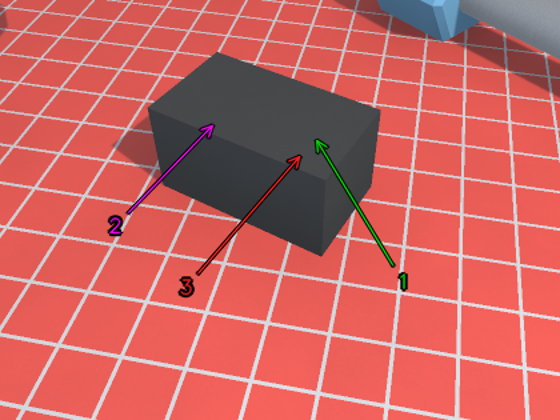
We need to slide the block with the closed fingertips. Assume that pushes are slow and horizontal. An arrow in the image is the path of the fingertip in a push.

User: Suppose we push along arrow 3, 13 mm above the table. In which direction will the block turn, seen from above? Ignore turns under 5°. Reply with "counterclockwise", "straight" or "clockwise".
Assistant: counterclockwise
